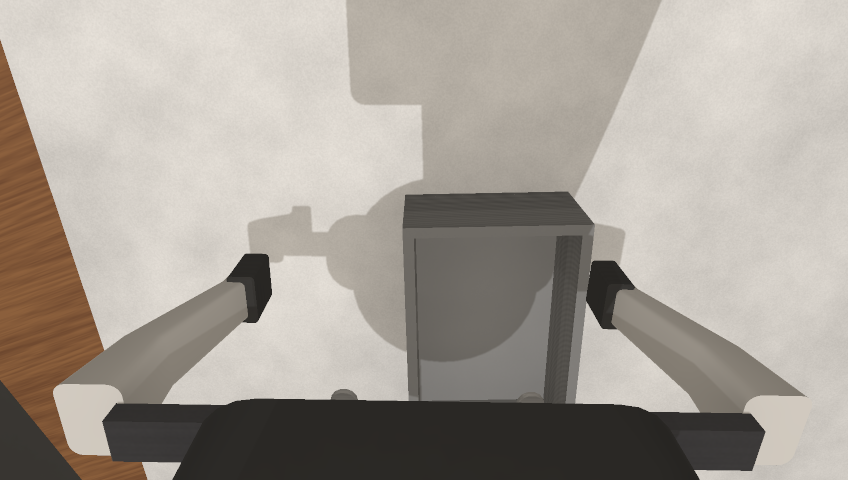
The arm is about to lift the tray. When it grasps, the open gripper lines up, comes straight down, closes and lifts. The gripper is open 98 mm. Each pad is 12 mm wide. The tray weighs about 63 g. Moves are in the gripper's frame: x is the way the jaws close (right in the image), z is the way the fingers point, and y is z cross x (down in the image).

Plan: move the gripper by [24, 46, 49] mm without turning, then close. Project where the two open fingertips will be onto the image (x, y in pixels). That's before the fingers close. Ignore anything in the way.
[367, 322] and [597, 326]

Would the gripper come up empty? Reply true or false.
false

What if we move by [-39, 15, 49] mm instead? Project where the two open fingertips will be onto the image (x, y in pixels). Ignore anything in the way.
[207, 251] and [452, 256]

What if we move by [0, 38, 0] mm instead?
[280, 377] and [572, 382]

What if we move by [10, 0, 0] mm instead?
[303, 275] and [619, 281]

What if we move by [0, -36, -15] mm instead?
[243, 177] and [624, 185]
